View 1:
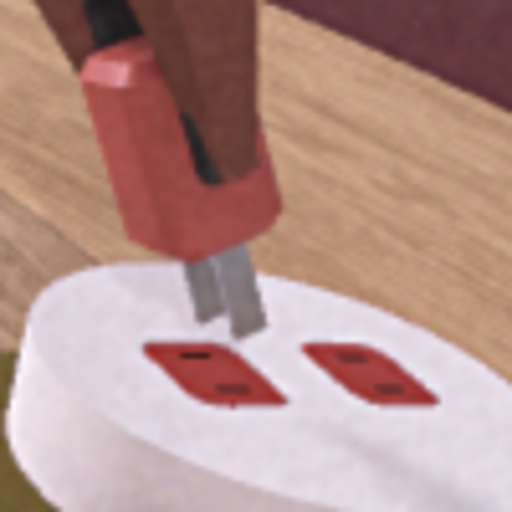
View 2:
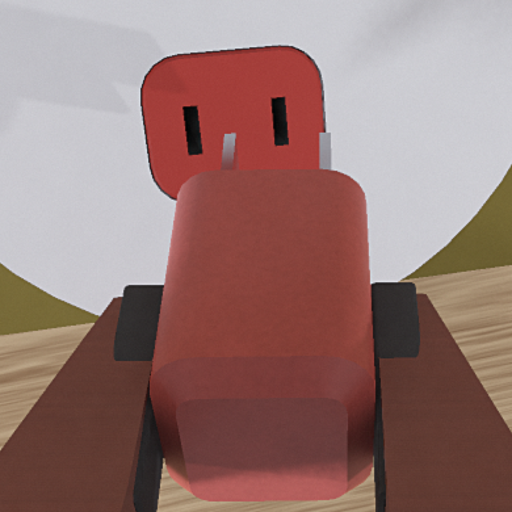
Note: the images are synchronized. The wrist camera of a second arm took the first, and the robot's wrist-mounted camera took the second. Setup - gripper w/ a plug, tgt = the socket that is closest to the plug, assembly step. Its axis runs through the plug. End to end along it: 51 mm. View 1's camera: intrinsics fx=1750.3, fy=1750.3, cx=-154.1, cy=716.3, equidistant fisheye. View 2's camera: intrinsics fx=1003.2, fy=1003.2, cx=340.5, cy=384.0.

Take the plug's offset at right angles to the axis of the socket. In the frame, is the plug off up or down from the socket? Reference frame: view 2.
down
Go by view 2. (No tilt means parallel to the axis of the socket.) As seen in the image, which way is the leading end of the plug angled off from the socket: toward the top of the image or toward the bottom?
top
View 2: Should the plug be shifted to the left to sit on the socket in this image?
Yes
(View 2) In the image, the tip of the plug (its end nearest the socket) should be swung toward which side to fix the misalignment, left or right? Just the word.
left
